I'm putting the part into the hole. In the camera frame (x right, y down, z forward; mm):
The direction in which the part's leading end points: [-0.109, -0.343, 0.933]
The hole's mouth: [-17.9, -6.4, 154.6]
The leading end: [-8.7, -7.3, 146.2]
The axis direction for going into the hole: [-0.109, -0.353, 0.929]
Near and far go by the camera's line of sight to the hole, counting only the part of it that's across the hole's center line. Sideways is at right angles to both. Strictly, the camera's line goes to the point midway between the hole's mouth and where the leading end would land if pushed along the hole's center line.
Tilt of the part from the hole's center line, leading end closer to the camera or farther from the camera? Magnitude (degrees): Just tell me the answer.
farther, 0.6°
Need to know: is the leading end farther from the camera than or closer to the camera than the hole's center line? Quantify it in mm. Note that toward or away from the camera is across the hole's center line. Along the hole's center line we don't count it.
closer, 3.4 mm
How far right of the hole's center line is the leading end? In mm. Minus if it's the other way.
8.6
